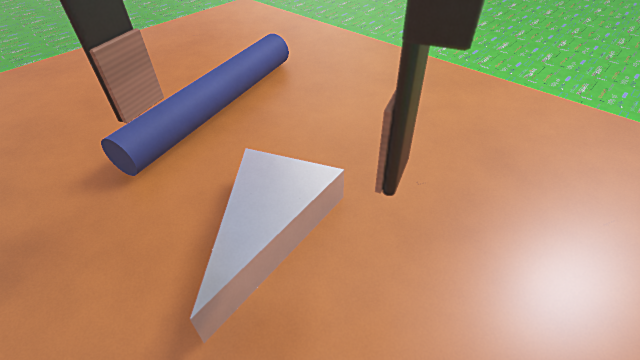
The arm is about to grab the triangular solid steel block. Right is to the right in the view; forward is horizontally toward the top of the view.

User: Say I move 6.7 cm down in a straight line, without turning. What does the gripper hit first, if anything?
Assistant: The table
